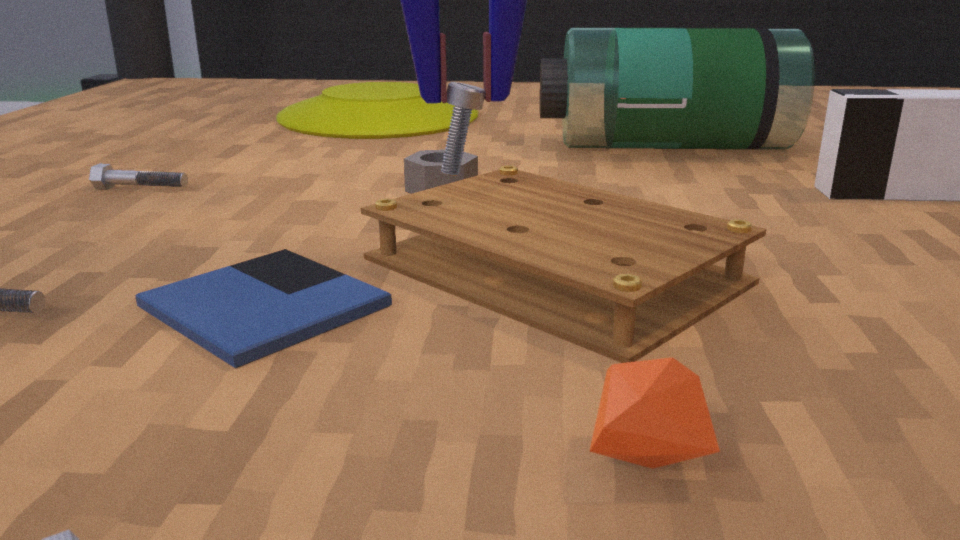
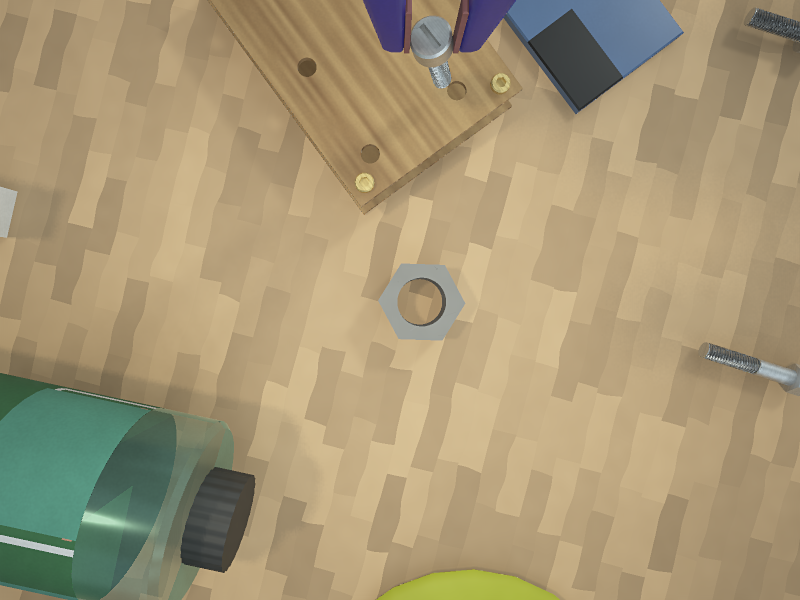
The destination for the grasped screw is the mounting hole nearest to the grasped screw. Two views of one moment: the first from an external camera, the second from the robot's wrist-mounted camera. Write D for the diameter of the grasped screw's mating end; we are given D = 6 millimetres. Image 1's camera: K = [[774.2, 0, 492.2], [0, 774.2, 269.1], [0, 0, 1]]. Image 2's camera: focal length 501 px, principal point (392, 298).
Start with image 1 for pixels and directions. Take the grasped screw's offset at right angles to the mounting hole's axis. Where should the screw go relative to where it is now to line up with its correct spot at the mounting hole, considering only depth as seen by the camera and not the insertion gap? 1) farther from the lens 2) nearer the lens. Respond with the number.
2

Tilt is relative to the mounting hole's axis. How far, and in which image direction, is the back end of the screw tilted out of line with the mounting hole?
12° to the right

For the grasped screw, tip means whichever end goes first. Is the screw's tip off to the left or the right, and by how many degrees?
The left, 12°

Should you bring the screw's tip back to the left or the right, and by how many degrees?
The right, 12°

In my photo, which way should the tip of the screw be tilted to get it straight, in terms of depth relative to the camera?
Away from the camera

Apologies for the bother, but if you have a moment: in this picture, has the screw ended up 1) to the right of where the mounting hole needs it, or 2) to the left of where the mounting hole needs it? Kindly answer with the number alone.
1

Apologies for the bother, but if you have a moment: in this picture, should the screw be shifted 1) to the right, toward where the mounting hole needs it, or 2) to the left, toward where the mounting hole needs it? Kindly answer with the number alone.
2

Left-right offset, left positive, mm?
-6 mm
